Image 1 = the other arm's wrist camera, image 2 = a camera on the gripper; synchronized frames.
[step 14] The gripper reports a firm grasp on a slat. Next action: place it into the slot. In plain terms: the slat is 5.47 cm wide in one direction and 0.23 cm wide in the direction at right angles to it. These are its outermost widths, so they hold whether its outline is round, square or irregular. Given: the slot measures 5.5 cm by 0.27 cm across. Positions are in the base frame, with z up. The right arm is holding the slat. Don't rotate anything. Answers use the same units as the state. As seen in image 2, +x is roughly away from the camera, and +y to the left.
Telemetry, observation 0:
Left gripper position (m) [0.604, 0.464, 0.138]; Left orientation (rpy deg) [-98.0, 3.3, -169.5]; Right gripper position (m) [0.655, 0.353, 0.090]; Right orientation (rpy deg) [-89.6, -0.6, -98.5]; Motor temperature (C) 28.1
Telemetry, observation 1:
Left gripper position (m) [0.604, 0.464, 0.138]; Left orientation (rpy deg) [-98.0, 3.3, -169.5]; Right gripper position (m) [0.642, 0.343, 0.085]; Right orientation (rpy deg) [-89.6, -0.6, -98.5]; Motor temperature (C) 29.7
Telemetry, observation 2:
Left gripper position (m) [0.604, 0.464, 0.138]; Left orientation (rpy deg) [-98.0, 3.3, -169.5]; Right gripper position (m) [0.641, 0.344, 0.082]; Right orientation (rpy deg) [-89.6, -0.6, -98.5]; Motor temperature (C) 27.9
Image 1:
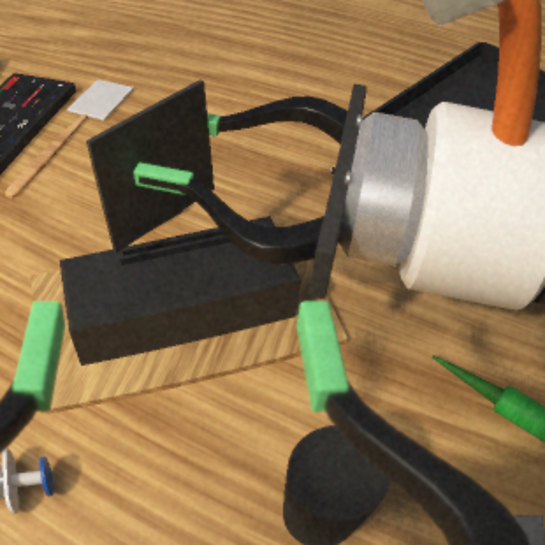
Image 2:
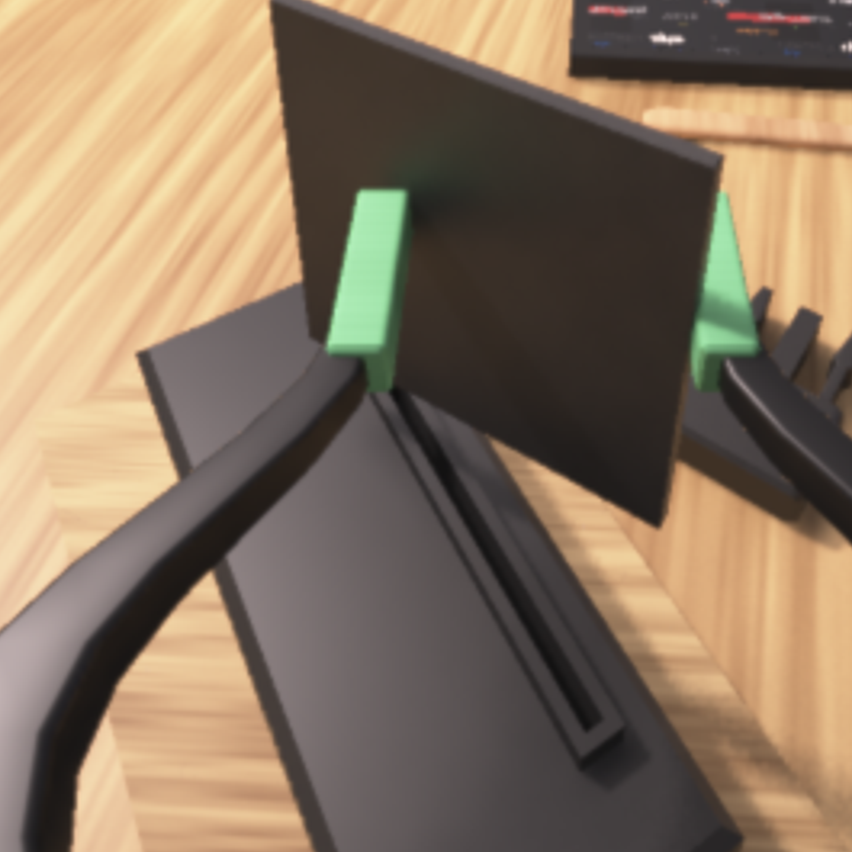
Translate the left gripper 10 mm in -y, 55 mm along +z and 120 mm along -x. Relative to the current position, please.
[-0.120, -0.010, 0.055]
